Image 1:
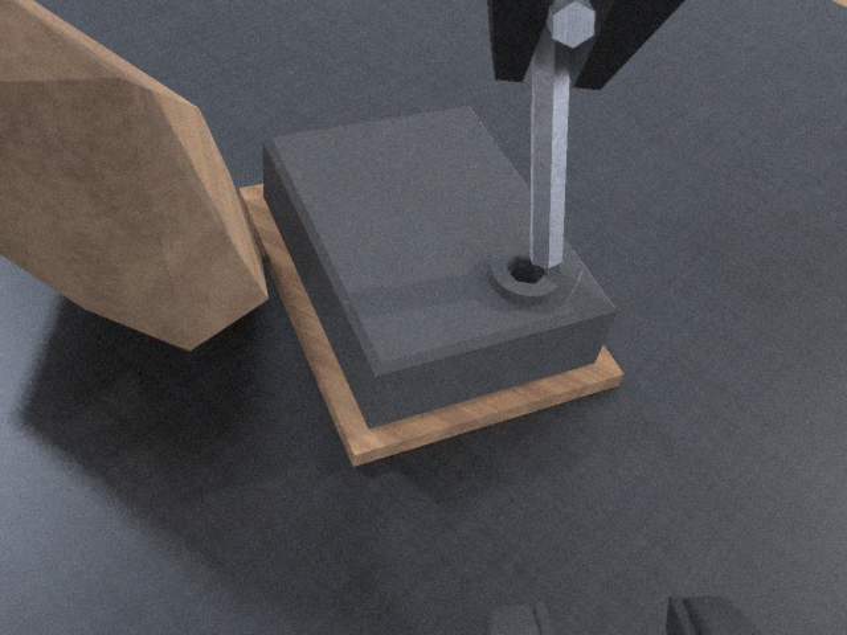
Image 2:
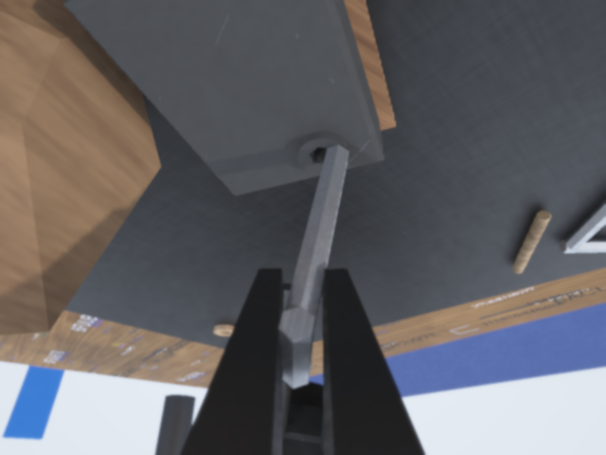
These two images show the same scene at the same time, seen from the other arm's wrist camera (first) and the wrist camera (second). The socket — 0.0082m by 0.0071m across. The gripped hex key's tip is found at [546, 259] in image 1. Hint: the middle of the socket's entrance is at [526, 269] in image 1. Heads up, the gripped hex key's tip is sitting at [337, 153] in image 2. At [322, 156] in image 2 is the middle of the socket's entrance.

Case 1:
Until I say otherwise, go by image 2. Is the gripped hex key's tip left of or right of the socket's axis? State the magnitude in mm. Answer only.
Right, 4.7 mm
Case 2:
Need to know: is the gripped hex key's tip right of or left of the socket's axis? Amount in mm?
Right, 4.7 mm
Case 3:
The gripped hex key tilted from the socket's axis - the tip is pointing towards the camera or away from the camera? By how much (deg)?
Away, 11 deg
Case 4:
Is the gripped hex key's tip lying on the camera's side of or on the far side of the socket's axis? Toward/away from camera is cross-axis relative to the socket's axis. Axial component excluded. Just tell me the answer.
Camera's side
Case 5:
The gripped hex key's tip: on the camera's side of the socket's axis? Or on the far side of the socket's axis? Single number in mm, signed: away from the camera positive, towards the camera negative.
-2.0
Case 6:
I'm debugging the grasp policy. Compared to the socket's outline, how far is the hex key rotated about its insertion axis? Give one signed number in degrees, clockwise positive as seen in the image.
22°
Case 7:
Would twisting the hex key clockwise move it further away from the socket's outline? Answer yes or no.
Yes
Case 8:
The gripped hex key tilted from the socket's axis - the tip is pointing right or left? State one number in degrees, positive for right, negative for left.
10
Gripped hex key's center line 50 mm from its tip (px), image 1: [551, 35]
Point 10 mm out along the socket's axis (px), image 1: [536, 236]
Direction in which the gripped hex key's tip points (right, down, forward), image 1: [0.06, 0.78, 0.63]
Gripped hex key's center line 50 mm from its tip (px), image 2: [306, 291]
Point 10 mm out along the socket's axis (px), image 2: [322, 182]
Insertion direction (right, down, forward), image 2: [0.02, -0.85, 0.53]
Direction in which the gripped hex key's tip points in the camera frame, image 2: [0.20, -0.72, 0.66]
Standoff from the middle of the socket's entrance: 0.9 mm
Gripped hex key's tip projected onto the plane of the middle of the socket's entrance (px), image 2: [337, 151]
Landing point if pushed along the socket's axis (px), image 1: [545, 262]
